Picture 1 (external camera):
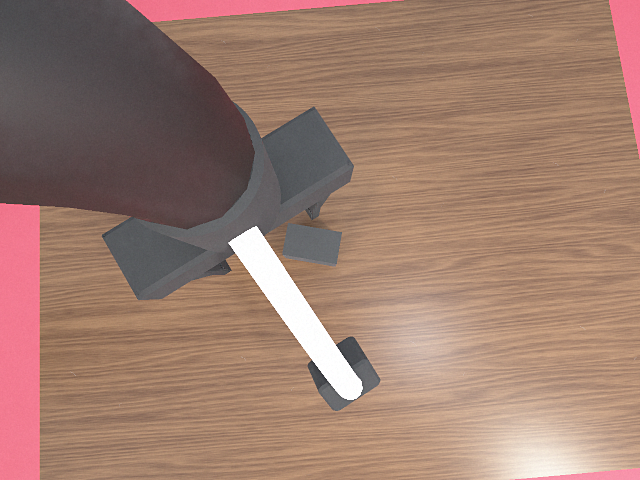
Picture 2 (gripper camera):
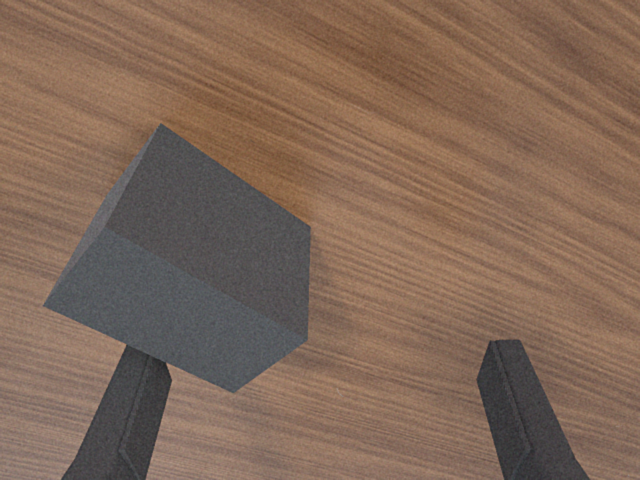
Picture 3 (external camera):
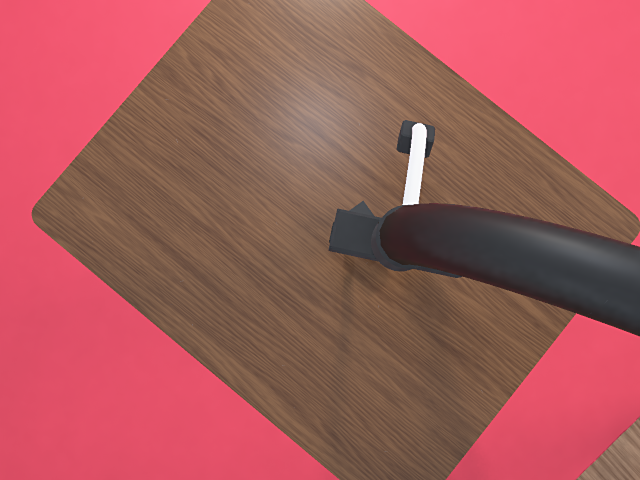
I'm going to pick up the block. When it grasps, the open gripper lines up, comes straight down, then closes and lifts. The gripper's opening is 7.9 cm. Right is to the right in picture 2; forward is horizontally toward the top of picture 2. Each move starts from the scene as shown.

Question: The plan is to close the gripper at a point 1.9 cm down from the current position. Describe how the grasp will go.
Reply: A finger catches its edge, and pushes it aside.

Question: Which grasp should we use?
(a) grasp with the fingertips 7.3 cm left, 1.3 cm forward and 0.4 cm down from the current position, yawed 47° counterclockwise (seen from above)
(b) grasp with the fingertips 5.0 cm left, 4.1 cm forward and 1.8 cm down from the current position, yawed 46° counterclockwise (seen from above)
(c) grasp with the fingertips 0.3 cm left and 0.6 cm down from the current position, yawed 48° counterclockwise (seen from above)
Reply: (b)

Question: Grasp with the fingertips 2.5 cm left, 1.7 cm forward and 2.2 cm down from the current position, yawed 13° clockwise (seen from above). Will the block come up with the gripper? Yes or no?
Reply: Yes

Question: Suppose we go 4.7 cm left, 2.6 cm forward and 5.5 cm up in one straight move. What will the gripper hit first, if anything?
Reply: Nothing

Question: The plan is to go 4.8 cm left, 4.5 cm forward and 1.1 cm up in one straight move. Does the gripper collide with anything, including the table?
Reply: No

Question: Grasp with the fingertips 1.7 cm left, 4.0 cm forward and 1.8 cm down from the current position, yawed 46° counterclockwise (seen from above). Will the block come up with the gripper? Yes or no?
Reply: Yes

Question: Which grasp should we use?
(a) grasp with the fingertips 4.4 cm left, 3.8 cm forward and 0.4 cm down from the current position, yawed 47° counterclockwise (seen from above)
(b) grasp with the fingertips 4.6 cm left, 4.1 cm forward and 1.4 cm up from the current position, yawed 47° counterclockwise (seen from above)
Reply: (a)

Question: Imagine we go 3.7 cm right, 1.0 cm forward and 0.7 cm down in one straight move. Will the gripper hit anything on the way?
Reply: Yes

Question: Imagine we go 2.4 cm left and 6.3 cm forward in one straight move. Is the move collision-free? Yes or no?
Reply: No

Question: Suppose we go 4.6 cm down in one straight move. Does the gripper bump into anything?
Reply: Yes
